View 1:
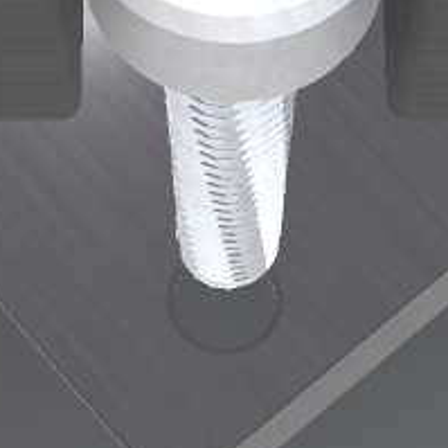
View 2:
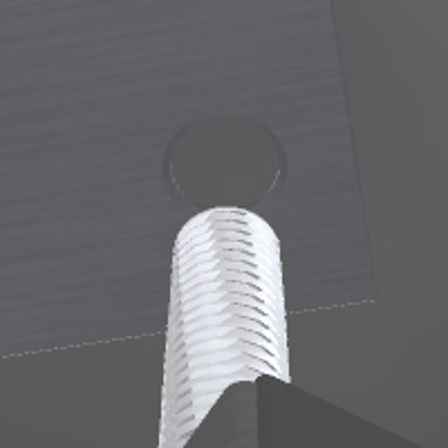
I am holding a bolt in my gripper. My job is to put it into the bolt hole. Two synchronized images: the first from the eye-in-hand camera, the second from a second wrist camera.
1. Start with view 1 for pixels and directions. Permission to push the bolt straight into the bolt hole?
Yes. It's lined up and straight, so slide it straight in.

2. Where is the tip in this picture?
x=228, y=242

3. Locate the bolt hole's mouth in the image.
x=224, y=298

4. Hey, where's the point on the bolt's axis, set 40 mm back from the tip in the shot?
x=231, y=62

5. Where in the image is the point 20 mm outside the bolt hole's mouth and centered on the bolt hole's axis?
x=225, y=239

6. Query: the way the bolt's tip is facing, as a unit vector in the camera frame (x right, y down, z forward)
[0.00, 0.19, 0.98]

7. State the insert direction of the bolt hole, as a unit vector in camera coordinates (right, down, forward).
[0.00, 0.19, 0.98]

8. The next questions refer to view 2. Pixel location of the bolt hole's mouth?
x=224, y=168

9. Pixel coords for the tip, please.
x=226, y=250

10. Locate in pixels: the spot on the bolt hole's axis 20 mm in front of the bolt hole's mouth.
x=224, y=255

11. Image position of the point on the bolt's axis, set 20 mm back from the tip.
x=226, y=362

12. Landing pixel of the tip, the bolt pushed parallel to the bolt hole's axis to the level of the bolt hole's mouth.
x=226, y=167

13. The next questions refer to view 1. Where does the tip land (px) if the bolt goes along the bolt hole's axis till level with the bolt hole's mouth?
x=226, y=299
